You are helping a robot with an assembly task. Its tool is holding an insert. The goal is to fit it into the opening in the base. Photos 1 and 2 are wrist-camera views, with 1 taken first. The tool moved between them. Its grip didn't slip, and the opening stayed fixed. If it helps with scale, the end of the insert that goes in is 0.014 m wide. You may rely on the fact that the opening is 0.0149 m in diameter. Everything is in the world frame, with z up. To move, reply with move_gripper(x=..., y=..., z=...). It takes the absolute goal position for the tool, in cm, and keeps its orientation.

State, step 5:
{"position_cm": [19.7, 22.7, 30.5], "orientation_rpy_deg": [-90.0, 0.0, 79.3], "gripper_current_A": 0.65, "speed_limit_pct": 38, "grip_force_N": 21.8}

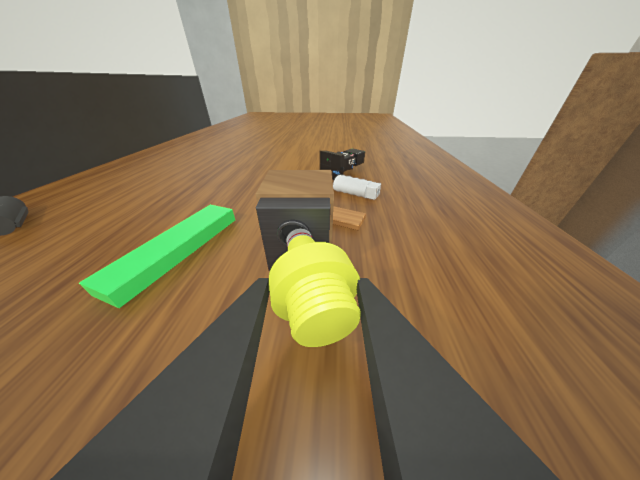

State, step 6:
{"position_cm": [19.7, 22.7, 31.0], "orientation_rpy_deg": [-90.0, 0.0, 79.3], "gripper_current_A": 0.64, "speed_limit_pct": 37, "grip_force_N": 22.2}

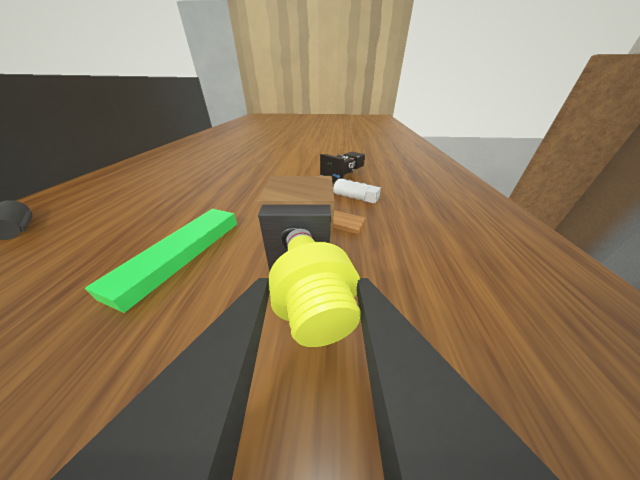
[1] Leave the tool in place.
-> move_gripper(x=19.7, y=22.7, z=31.0)
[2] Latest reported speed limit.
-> 37%
